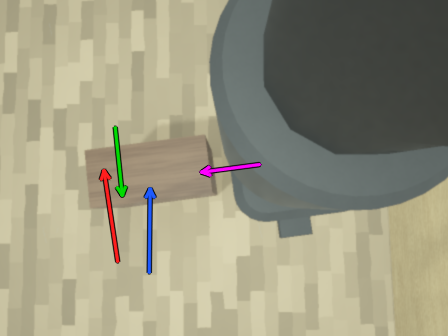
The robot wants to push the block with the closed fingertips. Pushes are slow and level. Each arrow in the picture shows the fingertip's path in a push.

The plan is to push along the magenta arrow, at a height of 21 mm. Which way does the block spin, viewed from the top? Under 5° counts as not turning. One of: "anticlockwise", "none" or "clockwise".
none

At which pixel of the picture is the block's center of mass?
(159, 175)

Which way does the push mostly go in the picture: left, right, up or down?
left

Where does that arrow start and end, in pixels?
From (259, 164) to (201, 172)
